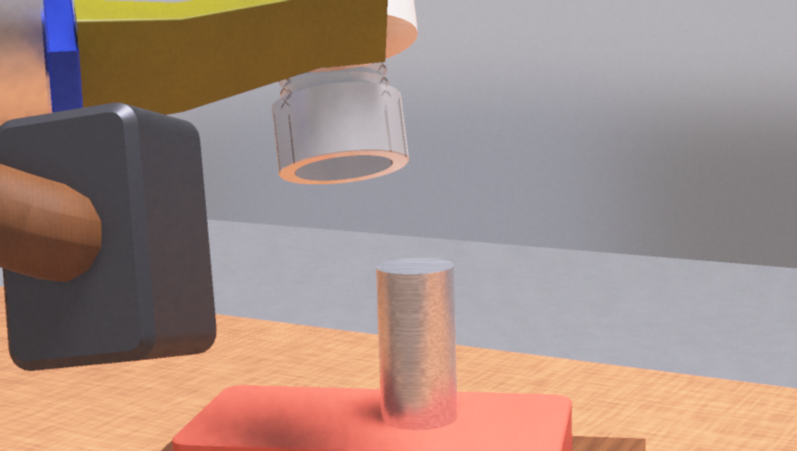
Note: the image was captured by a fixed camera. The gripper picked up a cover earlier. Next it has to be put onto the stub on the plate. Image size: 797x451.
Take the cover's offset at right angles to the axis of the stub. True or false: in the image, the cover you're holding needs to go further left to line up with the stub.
False

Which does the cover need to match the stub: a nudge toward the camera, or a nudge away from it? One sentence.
It needs a nudge away from the camera.

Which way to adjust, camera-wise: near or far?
Far.

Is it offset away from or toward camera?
Toward

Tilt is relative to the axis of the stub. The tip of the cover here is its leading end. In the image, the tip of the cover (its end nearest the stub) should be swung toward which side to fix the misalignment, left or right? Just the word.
left

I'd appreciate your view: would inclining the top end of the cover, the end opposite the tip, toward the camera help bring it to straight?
Yes

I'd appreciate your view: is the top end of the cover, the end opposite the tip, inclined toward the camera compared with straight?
No
